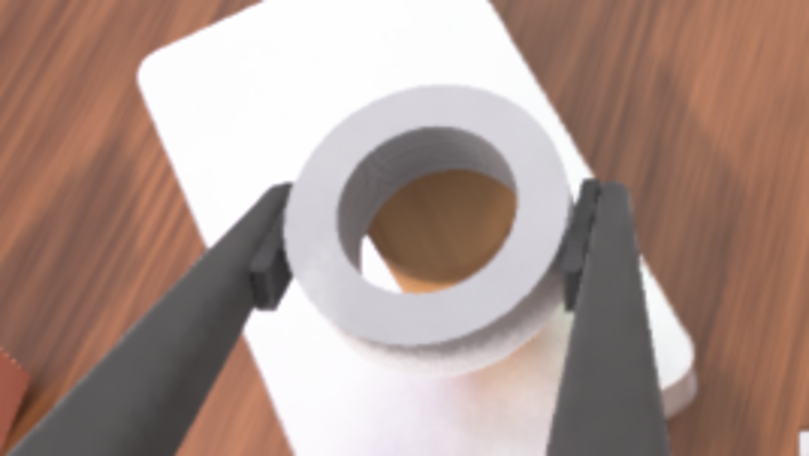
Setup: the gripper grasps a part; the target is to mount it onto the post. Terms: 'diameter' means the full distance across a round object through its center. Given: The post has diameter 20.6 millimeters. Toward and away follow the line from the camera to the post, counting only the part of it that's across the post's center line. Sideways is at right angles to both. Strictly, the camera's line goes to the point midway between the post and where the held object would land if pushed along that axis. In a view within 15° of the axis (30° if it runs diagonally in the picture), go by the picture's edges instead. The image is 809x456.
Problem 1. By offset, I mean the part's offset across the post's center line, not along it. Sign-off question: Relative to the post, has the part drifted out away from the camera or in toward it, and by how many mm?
In toward the camera, 7.7 mm
